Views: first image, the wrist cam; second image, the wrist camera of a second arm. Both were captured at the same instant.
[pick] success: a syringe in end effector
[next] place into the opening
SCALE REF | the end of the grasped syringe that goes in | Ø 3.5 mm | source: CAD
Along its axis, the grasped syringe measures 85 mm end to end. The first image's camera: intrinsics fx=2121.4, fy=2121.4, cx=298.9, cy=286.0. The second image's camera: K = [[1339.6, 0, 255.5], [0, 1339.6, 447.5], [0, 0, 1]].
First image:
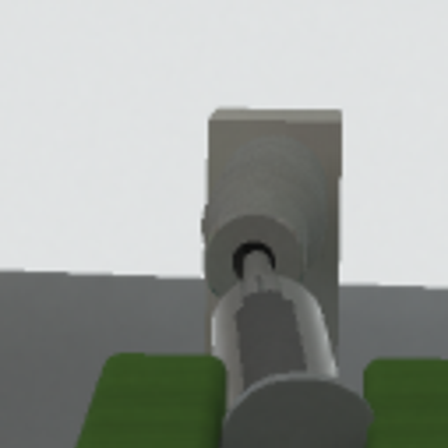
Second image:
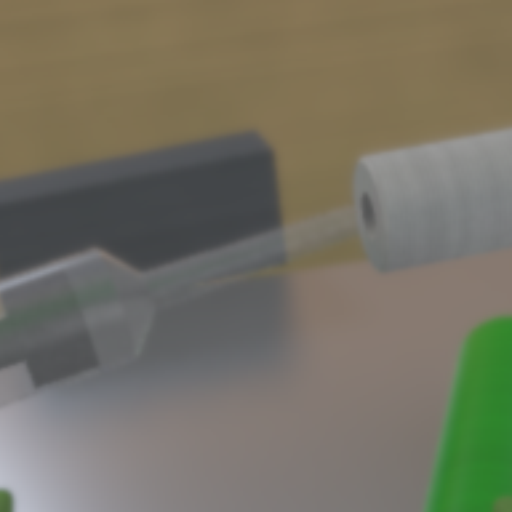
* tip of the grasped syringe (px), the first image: [256, 264]
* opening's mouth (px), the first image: [253, 262]
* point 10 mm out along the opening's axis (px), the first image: [250, 276]
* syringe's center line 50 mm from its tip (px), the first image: [284, 425]
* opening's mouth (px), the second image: [368, 216]
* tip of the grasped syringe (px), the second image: [354, 220]
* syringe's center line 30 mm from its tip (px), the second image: [42, 329]
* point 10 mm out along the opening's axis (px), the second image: [263, 236]
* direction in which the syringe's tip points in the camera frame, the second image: [0.93, -0.35, 0.13]
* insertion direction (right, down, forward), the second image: [0.97, -0.21, 0.12]
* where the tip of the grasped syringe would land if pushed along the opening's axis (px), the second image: [369, 217]
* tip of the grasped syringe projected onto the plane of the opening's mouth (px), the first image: [257, 262]
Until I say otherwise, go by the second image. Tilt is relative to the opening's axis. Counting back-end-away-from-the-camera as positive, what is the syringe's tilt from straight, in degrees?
-1.8 degrees
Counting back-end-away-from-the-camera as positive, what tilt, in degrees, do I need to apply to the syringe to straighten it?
1.8 degrees
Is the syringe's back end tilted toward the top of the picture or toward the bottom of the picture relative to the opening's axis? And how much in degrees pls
down, 8.1 deg
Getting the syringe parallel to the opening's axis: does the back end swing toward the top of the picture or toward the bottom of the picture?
up
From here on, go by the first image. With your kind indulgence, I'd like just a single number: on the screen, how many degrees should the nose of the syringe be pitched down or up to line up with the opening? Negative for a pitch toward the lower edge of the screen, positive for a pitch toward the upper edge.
-6.9°
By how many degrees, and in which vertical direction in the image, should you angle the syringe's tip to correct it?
6.9° down
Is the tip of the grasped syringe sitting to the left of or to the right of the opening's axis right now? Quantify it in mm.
right, 0.4 mm
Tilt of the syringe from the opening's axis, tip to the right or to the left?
left
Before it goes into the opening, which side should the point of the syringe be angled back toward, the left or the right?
It should be angled back toward the right.
